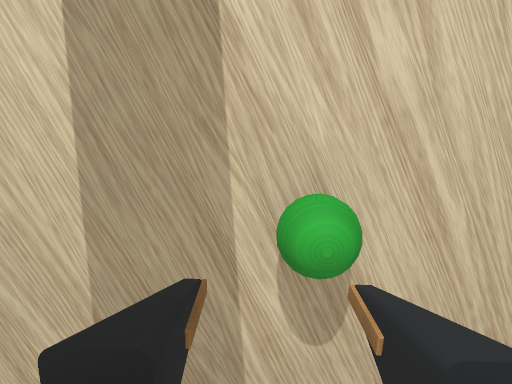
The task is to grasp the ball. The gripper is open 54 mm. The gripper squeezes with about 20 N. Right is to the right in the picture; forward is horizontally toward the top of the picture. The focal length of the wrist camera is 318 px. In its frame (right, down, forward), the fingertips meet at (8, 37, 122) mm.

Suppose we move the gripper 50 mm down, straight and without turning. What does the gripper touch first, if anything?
The ball

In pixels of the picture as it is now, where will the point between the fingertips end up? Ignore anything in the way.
(271, 239)

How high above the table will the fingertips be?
42 mm

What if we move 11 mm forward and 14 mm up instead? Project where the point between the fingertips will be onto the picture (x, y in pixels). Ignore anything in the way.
(280, 281)

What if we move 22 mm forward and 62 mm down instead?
(271, 195)
